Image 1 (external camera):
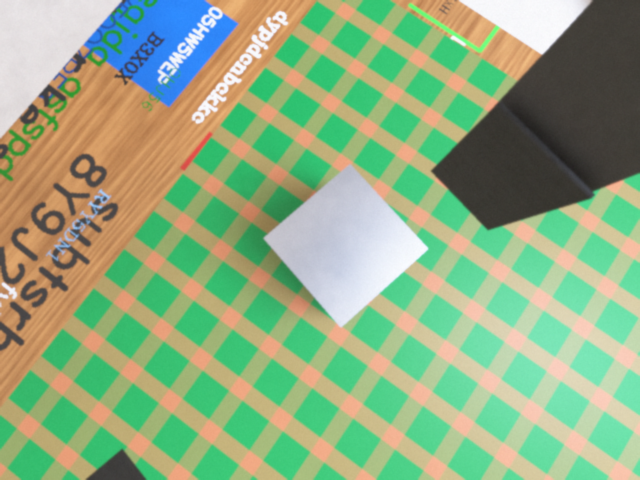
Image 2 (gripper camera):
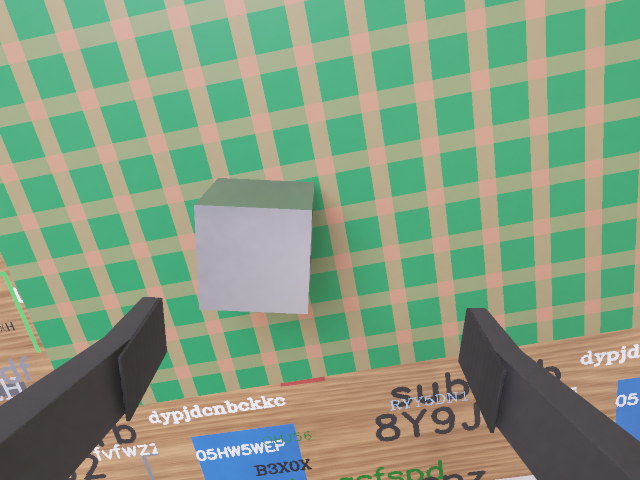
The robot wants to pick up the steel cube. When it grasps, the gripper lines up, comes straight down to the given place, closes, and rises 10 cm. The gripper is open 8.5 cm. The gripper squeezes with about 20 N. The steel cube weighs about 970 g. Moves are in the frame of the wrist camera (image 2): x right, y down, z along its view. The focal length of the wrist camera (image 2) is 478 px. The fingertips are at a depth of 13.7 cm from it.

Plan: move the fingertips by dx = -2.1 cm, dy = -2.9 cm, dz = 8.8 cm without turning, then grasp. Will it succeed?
Yes
